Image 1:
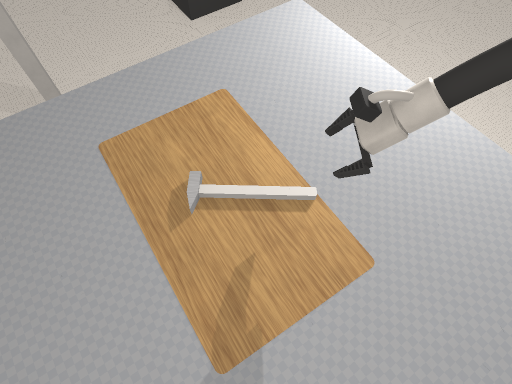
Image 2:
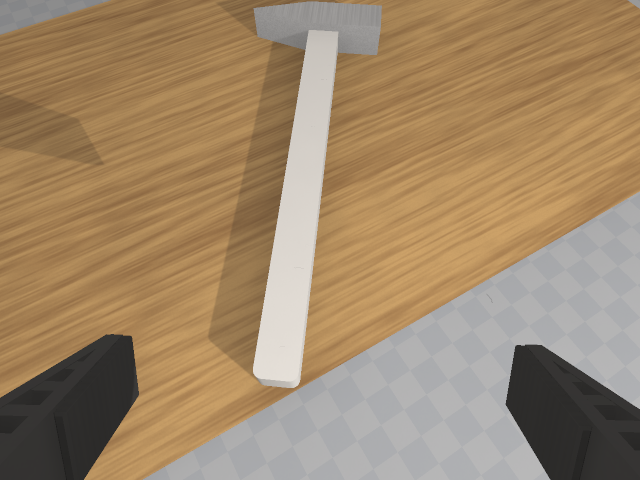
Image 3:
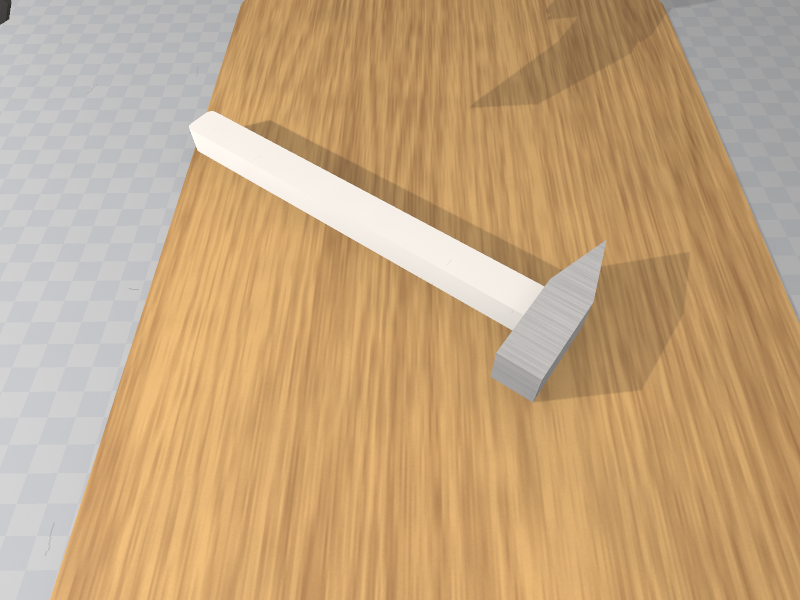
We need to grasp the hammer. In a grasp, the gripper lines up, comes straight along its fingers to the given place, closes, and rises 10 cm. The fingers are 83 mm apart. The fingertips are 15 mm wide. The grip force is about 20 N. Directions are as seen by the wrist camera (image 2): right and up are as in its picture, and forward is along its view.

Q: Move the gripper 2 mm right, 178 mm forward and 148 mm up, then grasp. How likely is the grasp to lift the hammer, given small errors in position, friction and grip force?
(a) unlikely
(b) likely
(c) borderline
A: c

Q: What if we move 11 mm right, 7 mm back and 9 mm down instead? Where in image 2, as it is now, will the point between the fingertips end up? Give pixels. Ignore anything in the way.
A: (375, 423)

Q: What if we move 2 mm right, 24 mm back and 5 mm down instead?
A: (334, 440)

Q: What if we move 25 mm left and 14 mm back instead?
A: (193, 392)
